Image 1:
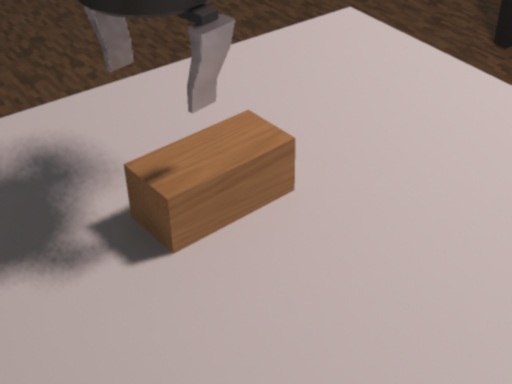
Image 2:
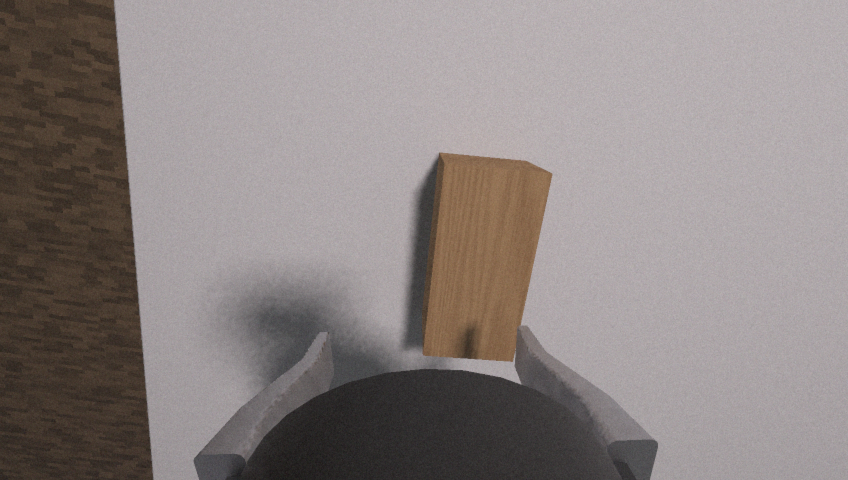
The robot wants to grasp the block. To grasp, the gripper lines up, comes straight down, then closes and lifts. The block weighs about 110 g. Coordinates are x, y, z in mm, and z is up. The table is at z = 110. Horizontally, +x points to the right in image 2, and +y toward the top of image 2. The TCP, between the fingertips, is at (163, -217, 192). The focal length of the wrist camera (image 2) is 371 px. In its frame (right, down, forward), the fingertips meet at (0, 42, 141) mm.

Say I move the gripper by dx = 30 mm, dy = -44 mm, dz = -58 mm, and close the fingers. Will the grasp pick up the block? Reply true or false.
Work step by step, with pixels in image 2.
Open fingertips: (414, 355) and (537, 351)
Their height above the table: 24 mm
Way in: clear.
The fingers overlap it by 17 mm from their tips.
They meet a corner or a slope.
That's too steep for friction to hold.
Answer: false

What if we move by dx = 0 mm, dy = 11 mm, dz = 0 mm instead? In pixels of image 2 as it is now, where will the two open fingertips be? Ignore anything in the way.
(329, 328) and (518, 322)

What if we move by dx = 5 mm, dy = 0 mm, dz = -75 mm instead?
(369, 271) and (491, 267)
